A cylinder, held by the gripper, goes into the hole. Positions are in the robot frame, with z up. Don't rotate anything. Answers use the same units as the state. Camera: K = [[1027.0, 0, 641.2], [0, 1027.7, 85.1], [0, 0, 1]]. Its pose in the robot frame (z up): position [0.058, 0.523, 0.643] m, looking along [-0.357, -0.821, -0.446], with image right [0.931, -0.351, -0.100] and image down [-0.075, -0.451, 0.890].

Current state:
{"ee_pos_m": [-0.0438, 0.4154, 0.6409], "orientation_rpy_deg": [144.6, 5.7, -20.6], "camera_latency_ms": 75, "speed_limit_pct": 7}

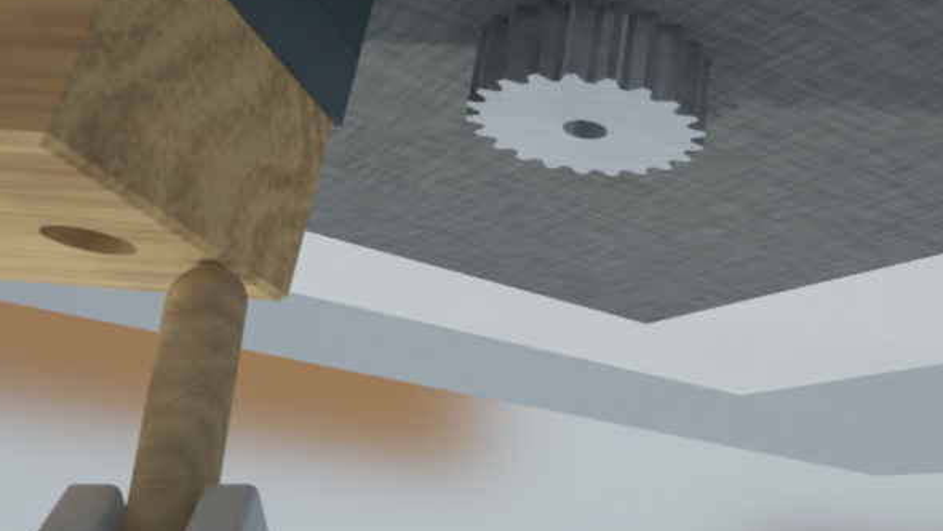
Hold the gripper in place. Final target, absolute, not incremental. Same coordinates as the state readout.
[-0.0438, 0.4154, 0.6409]
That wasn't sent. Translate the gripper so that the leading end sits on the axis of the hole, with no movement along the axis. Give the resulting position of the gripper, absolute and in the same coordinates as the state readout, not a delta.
[-0.0552, 0.4257, 0.6409]
